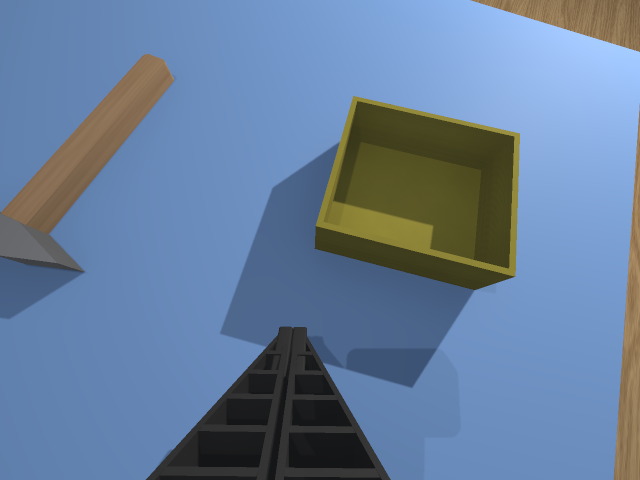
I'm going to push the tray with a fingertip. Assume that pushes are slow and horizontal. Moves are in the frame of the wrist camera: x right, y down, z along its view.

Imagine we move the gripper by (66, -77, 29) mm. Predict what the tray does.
It slides along with almost no turn.

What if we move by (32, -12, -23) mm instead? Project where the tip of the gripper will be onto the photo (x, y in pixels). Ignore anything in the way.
(355, 333)
